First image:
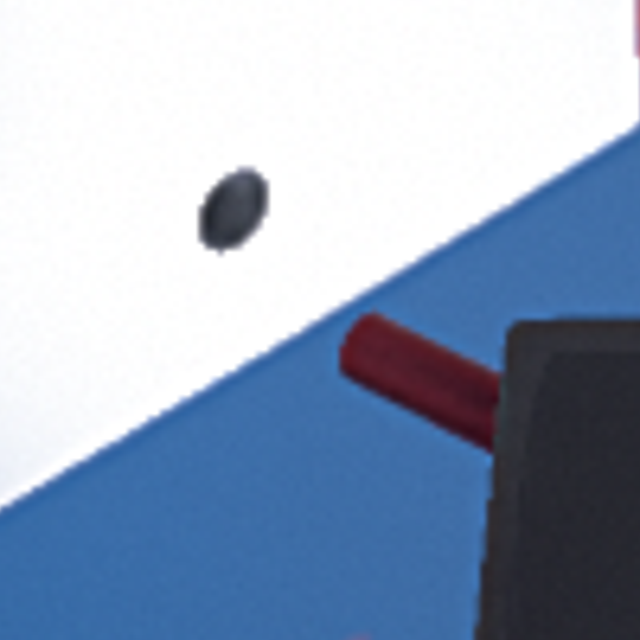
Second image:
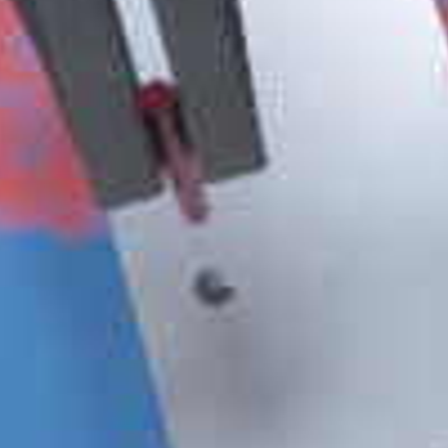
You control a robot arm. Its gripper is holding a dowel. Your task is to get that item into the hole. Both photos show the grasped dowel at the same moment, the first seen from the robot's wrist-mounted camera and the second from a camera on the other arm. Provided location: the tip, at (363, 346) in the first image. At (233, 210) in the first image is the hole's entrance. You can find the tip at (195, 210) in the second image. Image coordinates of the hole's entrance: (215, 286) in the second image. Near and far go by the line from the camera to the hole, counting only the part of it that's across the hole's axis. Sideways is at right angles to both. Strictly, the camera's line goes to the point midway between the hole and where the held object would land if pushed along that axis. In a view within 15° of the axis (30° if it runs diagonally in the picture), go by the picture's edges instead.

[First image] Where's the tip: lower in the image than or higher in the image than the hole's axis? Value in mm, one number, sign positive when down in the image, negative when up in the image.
+2.3
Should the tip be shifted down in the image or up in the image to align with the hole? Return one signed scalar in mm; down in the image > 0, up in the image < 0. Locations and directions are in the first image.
-2.3
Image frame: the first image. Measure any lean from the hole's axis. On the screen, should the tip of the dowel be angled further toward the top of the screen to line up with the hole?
Yes
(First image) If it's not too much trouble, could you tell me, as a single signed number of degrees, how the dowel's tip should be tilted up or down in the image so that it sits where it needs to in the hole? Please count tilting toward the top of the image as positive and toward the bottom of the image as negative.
+7°
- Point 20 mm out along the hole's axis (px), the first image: (434, 349)
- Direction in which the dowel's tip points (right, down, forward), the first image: [-0.81, -0.33, 0.48]
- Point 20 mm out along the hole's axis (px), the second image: (193, 221)
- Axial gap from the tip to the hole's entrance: 17.3 mm
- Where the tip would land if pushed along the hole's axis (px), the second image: (214, 266)
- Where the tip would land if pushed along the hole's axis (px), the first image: (193, 225)
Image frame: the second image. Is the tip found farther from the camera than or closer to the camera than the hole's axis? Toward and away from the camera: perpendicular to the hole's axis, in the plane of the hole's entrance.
Farther
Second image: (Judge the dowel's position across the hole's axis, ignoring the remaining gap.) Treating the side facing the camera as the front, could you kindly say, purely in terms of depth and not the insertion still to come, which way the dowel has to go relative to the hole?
Toward the front
